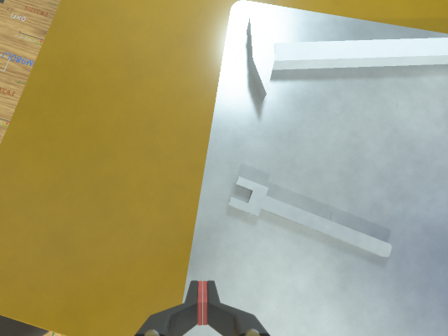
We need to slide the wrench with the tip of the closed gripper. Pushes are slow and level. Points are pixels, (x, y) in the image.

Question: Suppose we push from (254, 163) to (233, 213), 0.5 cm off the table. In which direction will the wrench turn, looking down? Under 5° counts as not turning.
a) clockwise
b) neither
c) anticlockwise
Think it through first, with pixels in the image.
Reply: In the image, it goes mostly down.
The center of mass is at (302, 217).
The push's line passes left of the center of mass.
Pushing down, left of the center of mass, turns it counterclockwise.
Answer: c
